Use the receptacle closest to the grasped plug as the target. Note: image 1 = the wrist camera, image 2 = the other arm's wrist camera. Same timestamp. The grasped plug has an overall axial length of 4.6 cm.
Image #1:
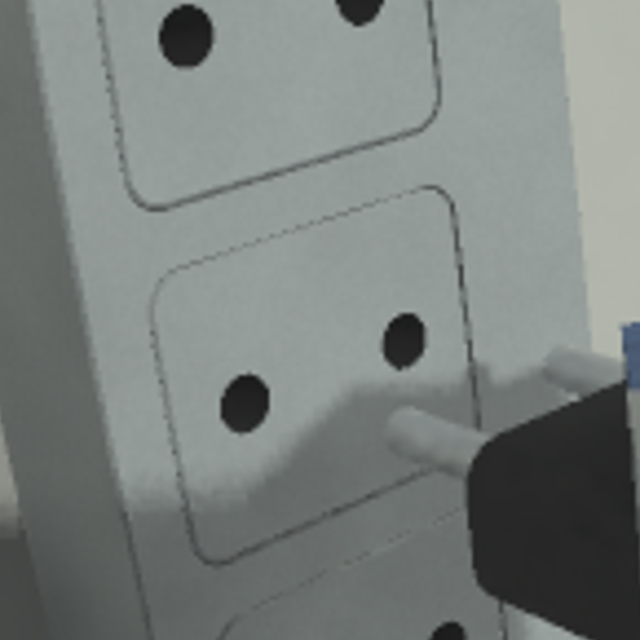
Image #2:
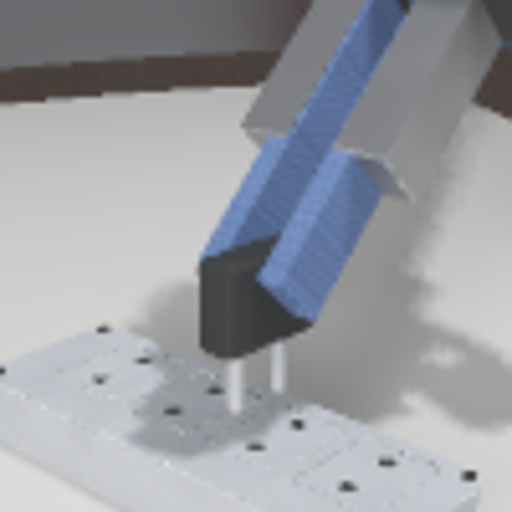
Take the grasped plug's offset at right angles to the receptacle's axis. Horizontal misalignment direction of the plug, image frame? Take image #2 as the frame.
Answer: left

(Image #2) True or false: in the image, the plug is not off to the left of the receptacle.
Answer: False

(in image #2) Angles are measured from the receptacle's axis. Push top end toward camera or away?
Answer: toward

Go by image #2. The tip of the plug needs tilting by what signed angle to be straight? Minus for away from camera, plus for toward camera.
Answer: -1.8°

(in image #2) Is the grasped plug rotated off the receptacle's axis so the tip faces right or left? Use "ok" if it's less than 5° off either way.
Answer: ok

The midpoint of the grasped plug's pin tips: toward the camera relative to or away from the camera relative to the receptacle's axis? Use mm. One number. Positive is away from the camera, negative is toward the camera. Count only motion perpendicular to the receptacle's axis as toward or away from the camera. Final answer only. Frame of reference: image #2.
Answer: -4.0

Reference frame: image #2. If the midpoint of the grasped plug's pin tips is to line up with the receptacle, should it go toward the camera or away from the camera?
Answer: away

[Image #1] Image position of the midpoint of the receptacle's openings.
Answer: (327,371)

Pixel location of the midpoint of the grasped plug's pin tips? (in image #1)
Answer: (481,396)

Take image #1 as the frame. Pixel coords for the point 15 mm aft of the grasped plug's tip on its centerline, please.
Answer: (597,435)

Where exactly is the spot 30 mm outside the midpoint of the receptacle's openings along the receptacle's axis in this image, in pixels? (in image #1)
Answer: (548,438)

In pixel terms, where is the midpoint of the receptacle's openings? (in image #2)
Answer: (277,435)

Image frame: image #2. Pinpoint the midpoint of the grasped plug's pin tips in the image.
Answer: (257,399)

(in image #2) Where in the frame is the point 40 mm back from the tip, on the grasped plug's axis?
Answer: (258,267)

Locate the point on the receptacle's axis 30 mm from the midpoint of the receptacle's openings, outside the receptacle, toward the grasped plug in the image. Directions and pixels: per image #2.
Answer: (279,343)

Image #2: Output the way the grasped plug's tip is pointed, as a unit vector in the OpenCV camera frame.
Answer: [-0.01, 0.86, 0.50]

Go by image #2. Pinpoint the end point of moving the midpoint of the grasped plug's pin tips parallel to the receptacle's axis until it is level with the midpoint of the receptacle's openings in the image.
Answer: (256,441)

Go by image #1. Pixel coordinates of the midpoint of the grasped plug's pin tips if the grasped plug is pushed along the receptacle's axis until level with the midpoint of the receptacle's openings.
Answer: (386,368)
